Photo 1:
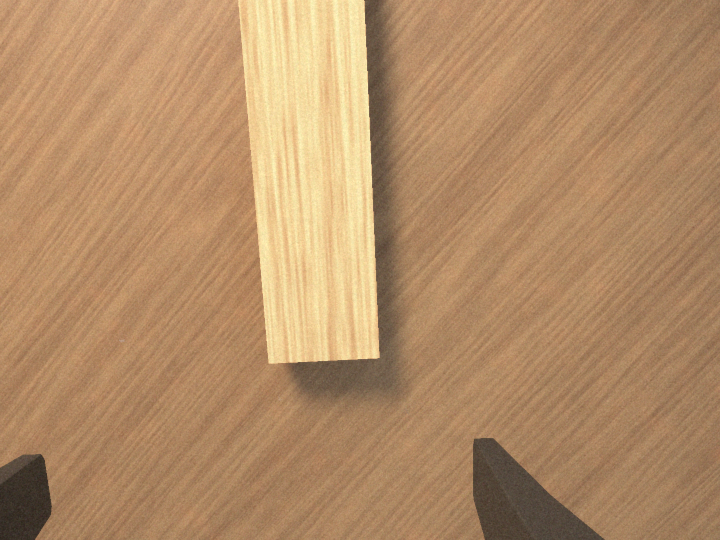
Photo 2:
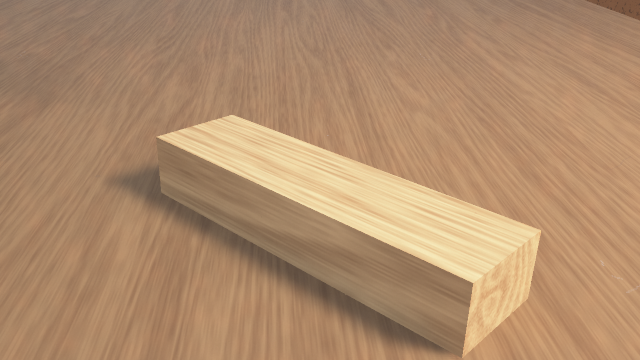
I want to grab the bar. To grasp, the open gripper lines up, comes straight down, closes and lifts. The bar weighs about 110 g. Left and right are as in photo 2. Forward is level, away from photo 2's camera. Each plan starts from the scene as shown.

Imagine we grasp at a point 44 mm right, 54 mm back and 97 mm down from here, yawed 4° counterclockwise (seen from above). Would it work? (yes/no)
yes

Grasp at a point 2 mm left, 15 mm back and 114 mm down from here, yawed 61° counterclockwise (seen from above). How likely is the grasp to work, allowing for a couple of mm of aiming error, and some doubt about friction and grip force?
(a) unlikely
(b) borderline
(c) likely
a

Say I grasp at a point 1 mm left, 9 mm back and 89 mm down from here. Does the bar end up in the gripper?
No.
